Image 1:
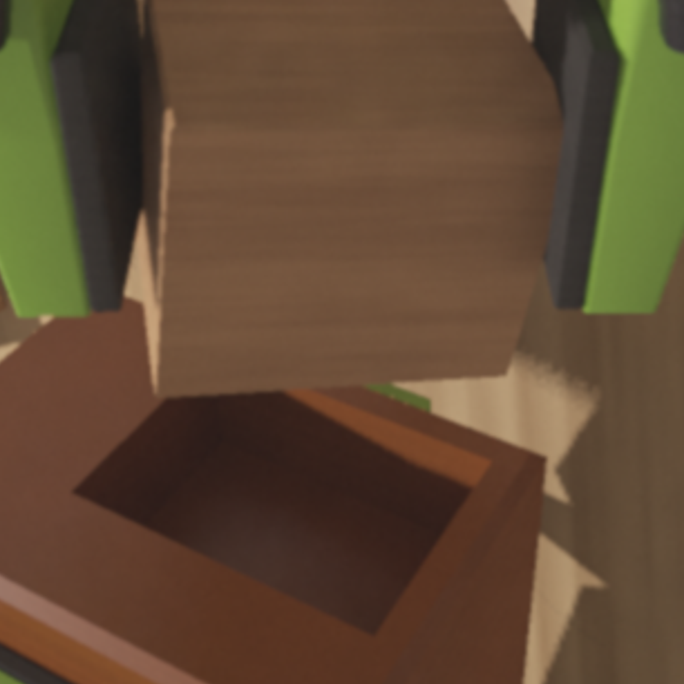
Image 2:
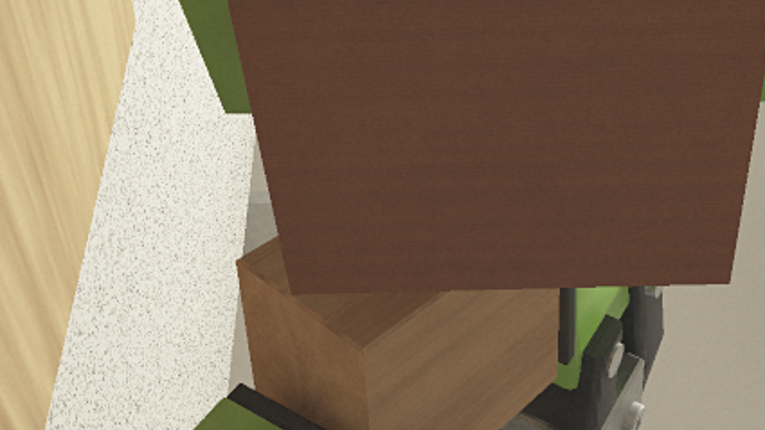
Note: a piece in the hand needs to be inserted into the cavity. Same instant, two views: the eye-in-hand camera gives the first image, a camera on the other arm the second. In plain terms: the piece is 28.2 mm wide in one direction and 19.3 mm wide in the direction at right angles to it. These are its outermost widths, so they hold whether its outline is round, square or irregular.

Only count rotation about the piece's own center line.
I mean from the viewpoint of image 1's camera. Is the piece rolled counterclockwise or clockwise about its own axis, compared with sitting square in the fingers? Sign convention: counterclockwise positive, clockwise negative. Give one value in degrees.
11
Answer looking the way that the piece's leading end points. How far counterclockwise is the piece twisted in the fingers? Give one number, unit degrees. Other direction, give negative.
11
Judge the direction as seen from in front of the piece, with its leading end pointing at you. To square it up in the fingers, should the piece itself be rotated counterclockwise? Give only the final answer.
Yes
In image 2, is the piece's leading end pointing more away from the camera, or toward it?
Toward
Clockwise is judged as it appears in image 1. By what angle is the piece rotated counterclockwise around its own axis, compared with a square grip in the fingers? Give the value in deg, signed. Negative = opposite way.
11
